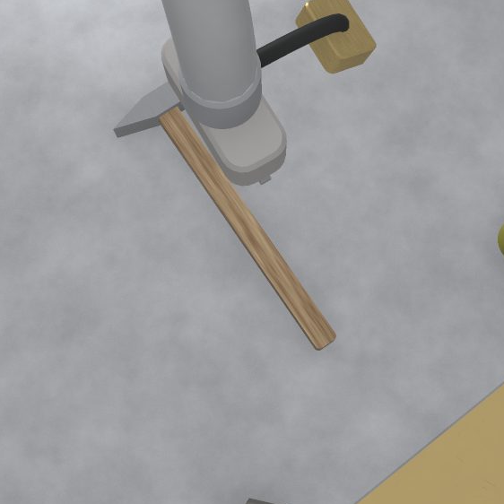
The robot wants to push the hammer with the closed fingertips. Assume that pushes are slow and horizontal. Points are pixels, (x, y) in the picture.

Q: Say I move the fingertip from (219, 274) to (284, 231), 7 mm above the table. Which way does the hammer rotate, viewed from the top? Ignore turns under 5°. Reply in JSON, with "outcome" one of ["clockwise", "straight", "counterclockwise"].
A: {"outcome": "counterclockwise"}
